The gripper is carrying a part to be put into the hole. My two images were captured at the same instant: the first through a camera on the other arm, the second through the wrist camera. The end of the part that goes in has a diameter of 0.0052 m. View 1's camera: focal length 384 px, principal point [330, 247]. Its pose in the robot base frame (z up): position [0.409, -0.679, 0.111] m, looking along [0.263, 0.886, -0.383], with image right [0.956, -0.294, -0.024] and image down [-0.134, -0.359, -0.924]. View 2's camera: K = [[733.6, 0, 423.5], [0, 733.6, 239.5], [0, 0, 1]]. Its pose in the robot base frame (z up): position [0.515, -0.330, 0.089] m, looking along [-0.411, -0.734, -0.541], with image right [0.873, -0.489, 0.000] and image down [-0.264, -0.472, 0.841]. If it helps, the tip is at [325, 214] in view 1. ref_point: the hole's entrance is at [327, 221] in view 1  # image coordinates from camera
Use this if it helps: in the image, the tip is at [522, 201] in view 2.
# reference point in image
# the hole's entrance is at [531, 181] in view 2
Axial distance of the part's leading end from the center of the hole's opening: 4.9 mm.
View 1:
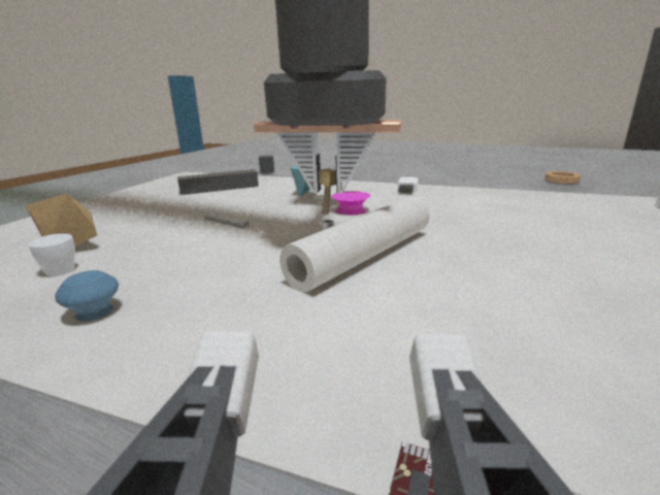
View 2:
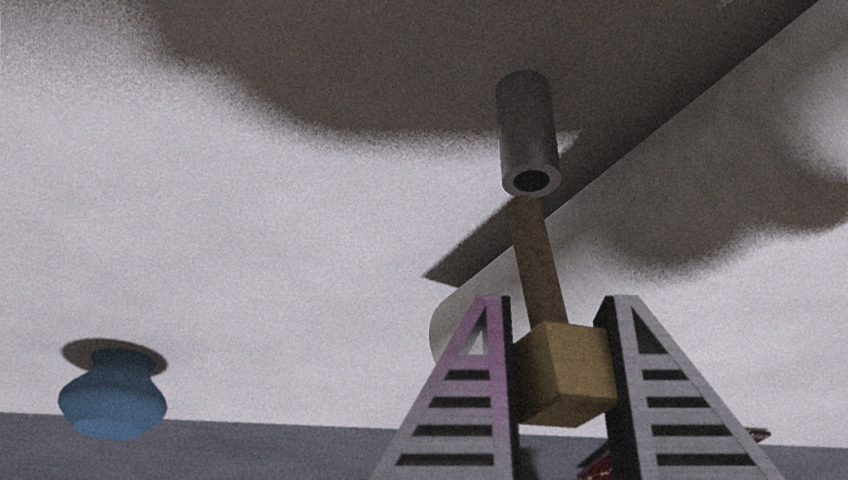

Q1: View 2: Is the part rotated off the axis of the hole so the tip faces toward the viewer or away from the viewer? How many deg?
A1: 1° toward

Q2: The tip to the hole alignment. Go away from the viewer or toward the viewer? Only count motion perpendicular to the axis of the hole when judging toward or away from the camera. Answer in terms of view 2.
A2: Away

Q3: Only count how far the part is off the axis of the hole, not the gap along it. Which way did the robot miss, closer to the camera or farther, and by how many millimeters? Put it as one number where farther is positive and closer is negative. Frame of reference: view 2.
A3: -1.7 mm

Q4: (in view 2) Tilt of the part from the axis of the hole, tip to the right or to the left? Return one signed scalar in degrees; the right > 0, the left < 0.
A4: -6

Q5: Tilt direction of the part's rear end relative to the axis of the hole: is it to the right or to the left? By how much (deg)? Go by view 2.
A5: 6° right
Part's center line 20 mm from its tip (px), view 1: [327, 188]
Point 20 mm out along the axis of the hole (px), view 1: [327, 195]
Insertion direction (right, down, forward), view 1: [0.02, 0.92, 0.38]
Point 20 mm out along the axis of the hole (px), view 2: [542, 294]
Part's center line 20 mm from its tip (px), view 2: [548, 320]
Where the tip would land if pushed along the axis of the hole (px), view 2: [519, 175]
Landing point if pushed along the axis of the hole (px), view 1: [325, 220]

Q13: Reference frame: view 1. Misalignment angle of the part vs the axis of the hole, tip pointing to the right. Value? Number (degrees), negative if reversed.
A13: -6
